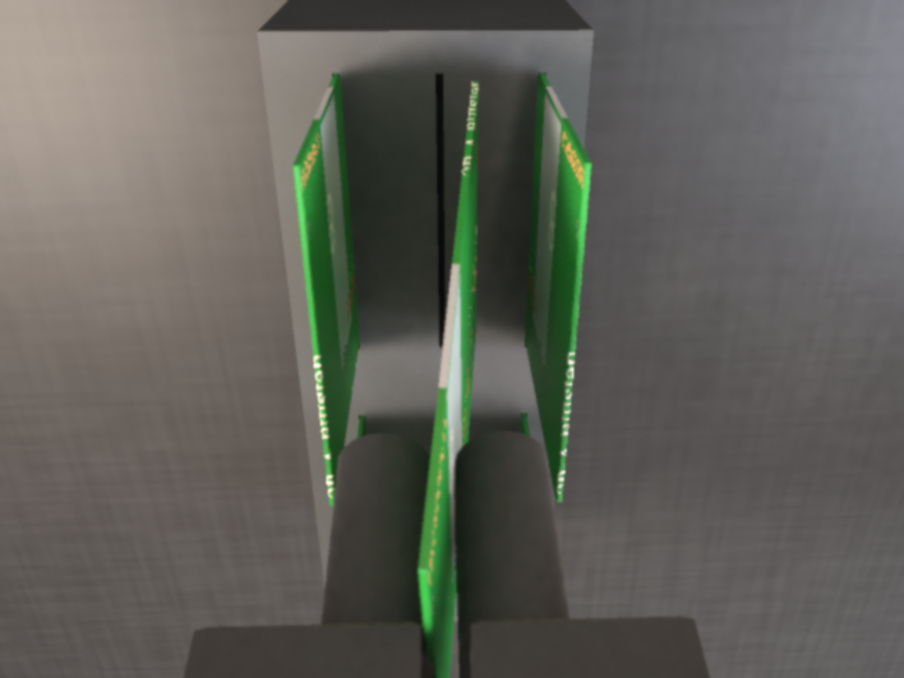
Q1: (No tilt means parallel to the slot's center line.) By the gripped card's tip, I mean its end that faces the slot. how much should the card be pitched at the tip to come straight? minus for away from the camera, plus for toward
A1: -16°
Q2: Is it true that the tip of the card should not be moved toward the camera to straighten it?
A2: Yes
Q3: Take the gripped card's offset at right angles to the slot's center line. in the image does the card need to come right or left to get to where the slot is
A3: left
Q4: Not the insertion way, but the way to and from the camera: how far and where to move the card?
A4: 3 mm farther from the camera
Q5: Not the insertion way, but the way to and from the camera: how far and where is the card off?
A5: 3 mm too close to the camera
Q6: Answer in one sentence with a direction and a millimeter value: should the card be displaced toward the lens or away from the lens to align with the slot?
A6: It should be displaced 3 mm away from the lens.
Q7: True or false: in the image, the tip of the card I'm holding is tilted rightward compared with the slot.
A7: True
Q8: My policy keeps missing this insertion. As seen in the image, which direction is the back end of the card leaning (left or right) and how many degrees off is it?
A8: Left, 6 degrees
